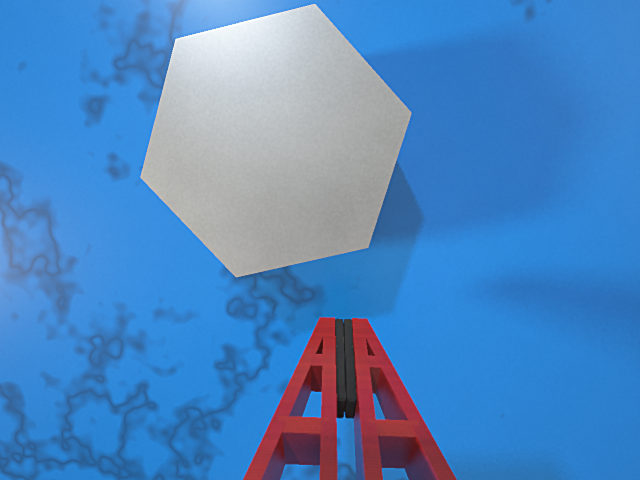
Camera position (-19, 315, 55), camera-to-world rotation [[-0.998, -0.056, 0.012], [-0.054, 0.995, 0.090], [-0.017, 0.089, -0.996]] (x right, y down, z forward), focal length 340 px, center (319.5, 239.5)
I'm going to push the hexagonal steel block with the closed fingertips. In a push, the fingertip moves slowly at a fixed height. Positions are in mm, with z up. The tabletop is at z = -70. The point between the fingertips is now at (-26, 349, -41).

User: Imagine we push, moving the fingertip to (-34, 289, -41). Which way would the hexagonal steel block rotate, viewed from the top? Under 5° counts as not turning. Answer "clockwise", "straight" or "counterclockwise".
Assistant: counterclockwise

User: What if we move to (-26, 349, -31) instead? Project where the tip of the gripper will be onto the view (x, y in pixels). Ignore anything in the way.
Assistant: (344, 341)

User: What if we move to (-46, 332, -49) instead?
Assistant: (409, 268)

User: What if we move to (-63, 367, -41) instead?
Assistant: (466, 394)
